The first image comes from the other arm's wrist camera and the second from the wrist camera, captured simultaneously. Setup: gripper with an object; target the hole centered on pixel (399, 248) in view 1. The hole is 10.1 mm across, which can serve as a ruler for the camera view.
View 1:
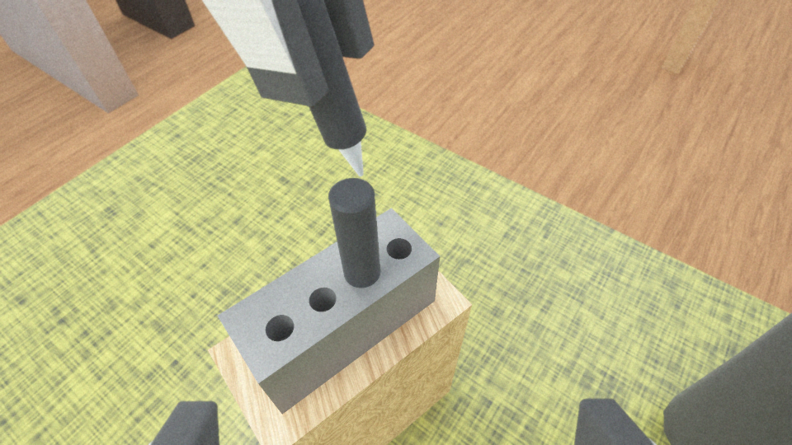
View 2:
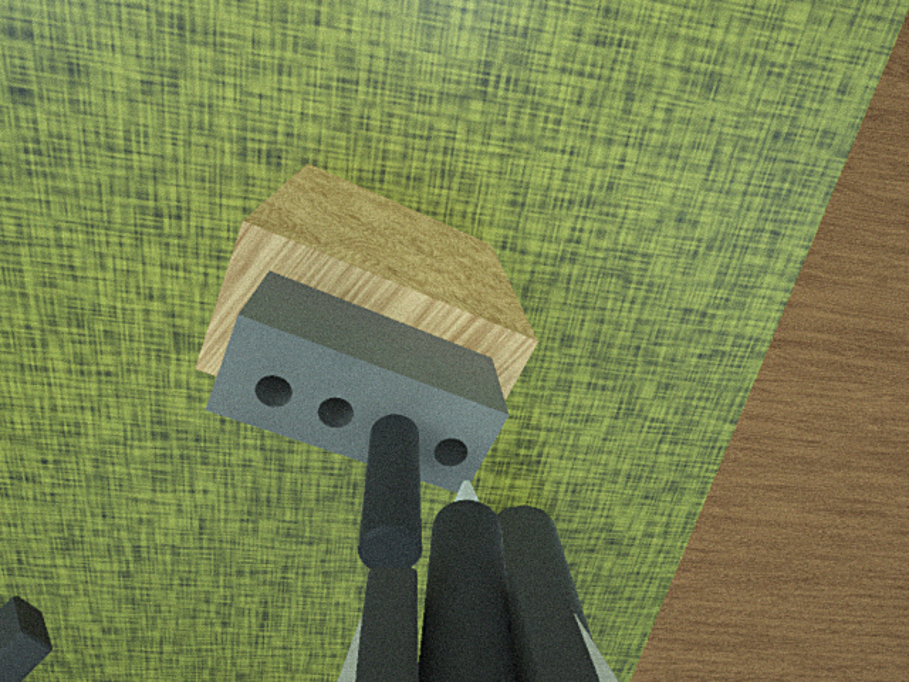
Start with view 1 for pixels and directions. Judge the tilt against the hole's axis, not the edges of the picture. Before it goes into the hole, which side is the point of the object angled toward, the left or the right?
It's angled toward the right.

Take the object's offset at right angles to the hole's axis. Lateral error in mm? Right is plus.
-12.4 mm

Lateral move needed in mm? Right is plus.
12.4 mm

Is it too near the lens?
No

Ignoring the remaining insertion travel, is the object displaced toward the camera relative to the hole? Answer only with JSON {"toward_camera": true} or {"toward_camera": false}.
{"toward_camera": false}
